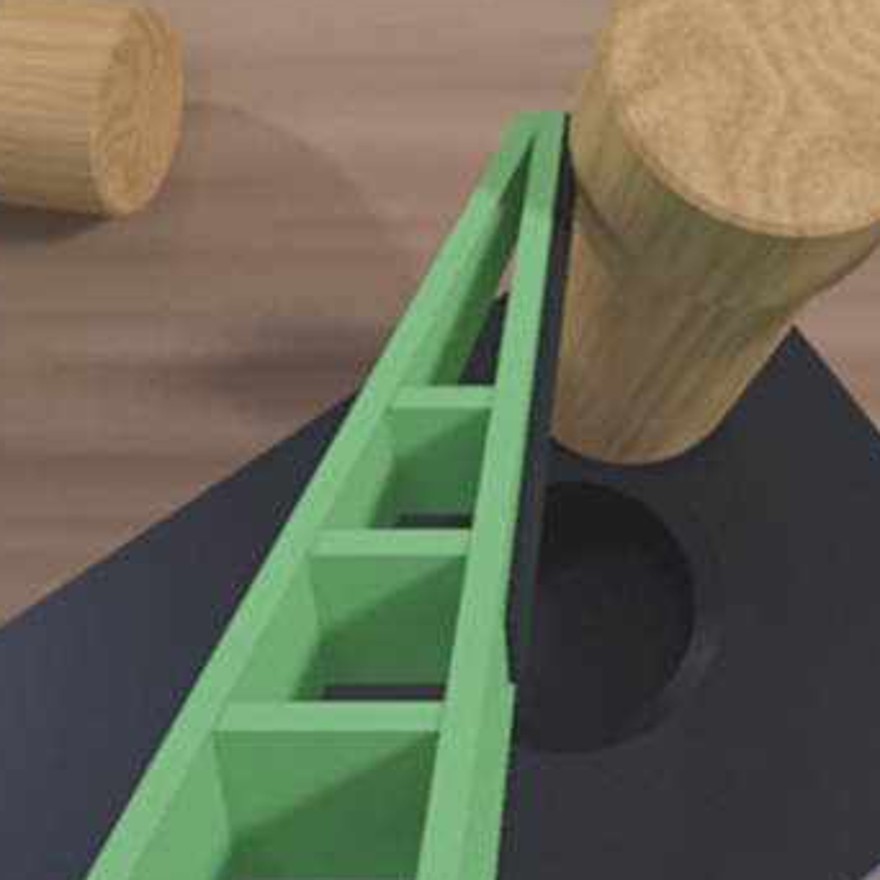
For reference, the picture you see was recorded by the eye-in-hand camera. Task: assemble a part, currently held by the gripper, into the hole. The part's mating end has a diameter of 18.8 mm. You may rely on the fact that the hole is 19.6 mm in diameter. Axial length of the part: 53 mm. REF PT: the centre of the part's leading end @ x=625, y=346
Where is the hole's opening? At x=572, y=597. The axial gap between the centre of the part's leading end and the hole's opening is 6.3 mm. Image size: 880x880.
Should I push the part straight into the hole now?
No. Tilt the part's rear end 8° left, pivoting on its leading end. Move the part 0.0023 m left and 0.0185 m towards the camera. Then push it straight in.
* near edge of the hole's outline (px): x=559, y=726
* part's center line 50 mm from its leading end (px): x=773, y=83
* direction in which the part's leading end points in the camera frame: [-0.22, 0.40, 0.89]
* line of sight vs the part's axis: 21°
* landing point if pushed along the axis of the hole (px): x=622, y=371
